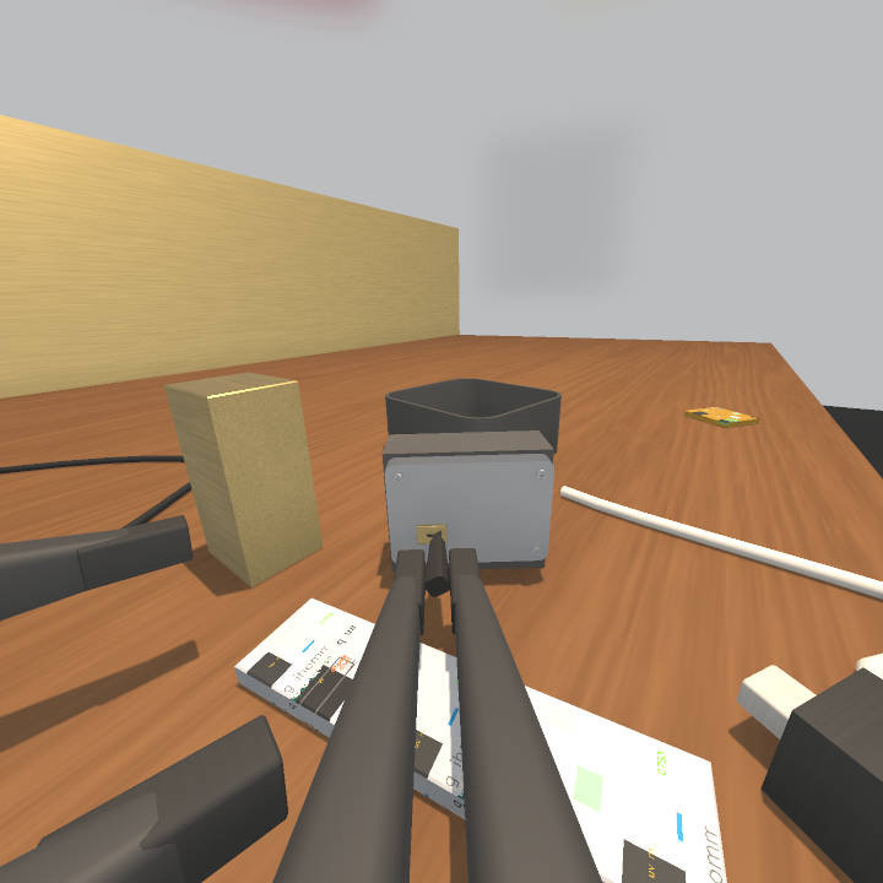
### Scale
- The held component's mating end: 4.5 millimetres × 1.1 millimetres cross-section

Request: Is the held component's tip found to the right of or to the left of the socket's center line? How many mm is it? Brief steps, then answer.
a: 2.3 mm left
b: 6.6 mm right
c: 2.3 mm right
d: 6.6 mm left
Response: Leading end at [437, 533], socket at [432, 535]
Gap along the axis ≈ 0.9 mm
Pushed straight in, it lands at [437, 532]
Its miss has a component of 5.5 px to the right
Scale that way ≈ 2.35 px/mm
Offset = 5.5 / 2.35 = 2.3 mm
=> c

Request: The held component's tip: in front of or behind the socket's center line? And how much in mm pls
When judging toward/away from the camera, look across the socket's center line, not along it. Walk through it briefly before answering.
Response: Leading end at [437, 533], socket at [432, 535]
Gap along the axis ≈ 0.9 mm
Pushed straight in, it lands at [437, 532]
Its miss has a component of 3.5 px toward the viewer
Scale that way ≈ 2.03 px/mm
Offset = 3.5 / 2.03 = 1.7 mm
=> in front, 1.7 mm

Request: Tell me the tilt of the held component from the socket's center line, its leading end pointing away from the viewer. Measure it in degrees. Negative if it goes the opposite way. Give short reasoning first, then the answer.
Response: If it were straight, the held component would be seen about 33° from end-on
It's seen about 36° from end-on
Its tail end leans 36 - 33 = 3° away from the viewer, so its leading end points toward the viewer
=> -3
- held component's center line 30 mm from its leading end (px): [437, 584]
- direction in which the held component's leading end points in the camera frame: [-0.01, -0.38, 0.93]
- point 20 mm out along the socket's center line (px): [431, 565]
